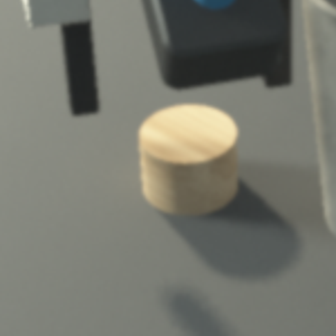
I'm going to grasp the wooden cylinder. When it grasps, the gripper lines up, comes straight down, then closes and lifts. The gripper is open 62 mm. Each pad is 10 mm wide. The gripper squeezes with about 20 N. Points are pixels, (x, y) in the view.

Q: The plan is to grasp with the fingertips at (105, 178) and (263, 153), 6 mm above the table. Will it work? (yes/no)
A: yes
